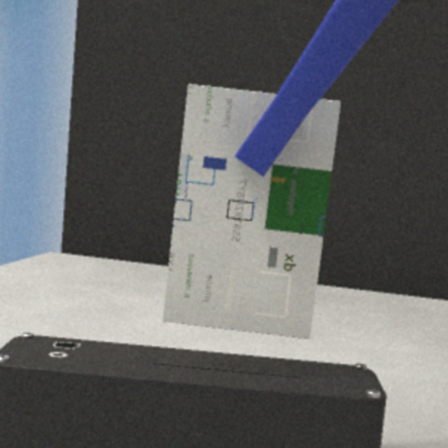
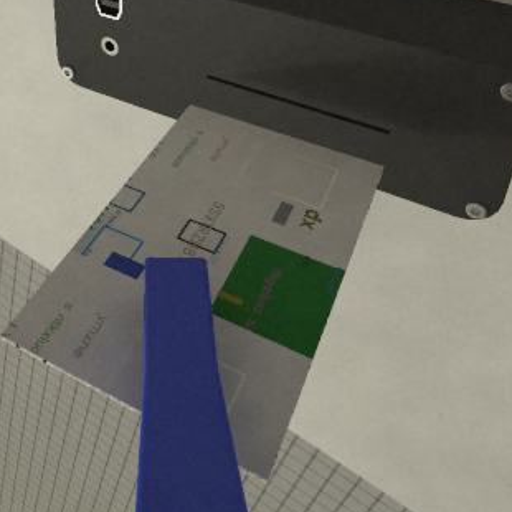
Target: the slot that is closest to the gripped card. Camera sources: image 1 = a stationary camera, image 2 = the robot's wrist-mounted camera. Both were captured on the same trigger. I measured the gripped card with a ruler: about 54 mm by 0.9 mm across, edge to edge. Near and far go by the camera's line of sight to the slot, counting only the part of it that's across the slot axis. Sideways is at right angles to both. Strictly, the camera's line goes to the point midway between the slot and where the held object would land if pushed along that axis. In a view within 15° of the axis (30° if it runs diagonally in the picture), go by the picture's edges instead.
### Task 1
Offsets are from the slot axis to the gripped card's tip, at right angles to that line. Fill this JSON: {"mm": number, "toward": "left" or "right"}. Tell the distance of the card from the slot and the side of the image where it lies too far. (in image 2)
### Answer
{"mm": 2.2, "toward": "right"}
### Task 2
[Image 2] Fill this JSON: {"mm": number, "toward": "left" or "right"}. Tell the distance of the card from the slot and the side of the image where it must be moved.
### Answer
{"mm": 2.2, "toward": "left"}
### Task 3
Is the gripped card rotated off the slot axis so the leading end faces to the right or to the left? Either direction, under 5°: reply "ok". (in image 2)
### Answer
ok
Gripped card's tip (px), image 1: [236, 330]
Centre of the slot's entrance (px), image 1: [225, 370]
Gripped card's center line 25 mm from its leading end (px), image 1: [244, 262]
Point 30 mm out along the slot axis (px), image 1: [233, 290]
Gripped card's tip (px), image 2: [281, 134]
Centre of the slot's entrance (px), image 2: [292, 102]
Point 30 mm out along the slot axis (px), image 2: [252, 162]
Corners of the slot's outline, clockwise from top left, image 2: [209, 75], [386, 129], [385, 133], [209, 78]
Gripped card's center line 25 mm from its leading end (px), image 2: [247, 191]
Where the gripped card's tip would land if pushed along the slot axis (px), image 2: [300, 105]
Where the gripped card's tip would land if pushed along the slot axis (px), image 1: [232, 371]
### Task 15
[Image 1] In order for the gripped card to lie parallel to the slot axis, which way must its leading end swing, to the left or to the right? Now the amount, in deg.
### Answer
1° right
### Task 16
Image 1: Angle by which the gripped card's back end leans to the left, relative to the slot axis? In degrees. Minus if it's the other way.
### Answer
-1
